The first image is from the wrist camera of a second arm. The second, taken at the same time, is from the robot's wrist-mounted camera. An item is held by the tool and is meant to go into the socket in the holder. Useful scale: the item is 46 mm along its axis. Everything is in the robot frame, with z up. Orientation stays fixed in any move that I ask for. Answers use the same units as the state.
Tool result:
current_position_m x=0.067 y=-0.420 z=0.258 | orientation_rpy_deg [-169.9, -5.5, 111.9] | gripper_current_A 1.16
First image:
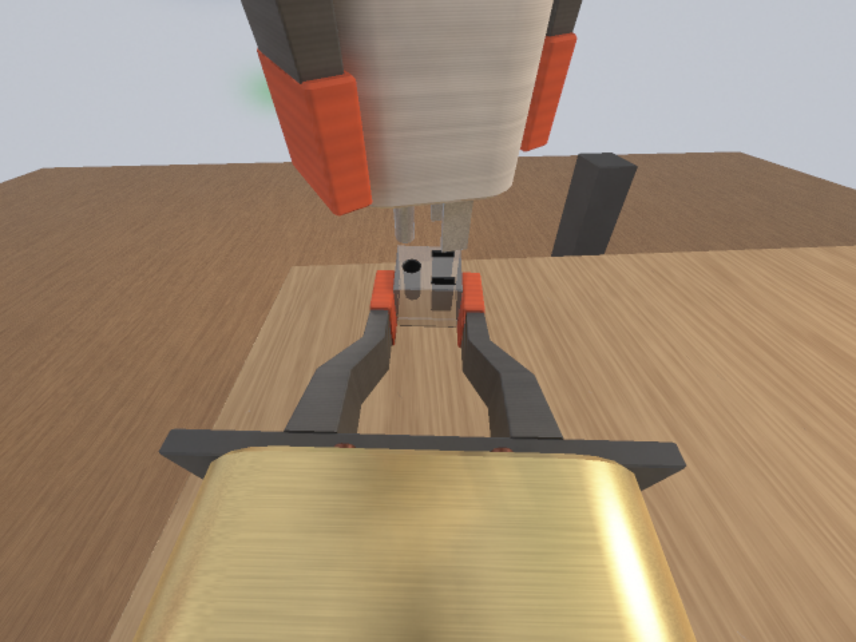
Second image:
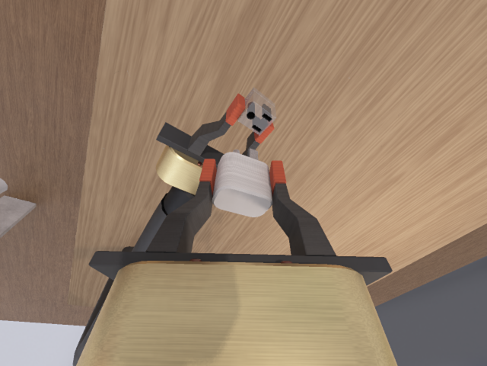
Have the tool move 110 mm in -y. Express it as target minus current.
x=0.000 y=-0.110 z=0.000
